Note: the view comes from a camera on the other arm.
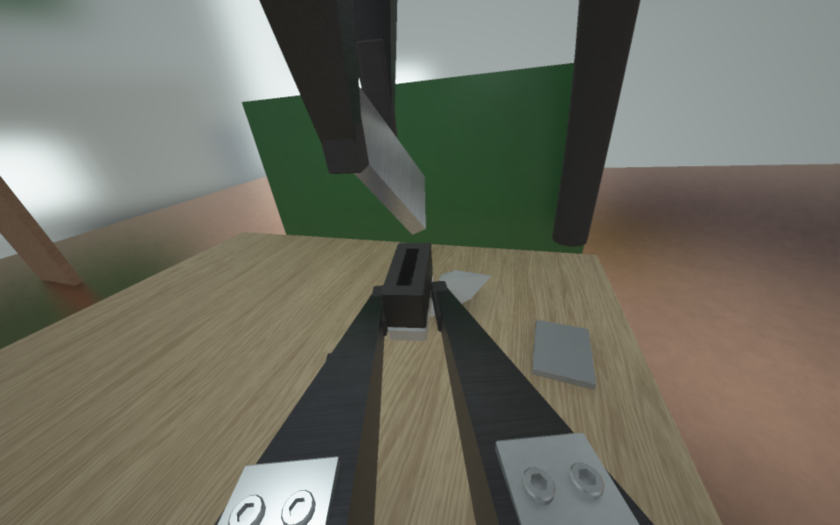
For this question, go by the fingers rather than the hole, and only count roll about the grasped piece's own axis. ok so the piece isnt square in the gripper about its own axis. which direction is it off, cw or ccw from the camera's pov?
cw
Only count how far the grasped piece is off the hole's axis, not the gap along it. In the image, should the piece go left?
Yes
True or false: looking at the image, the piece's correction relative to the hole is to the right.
False
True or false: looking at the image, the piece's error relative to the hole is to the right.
True
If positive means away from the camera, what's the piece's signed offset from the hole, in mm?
-3.1 mm
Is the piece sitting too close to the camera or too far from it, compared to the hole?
Too close
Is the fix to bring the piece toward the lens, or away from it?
Away from the lens, 3.1 mm.
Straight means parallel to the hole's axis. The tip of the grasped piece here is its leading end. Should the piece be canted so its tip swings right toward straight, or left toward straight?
Left
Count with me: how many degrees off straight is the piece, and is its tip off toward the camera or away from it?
17 degrees, away from the camera.
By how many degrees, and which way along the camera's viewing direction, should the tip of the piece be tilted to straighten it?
17° toward the camera
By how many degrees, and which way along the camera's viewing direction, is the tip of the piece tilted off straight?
17° away from the camera
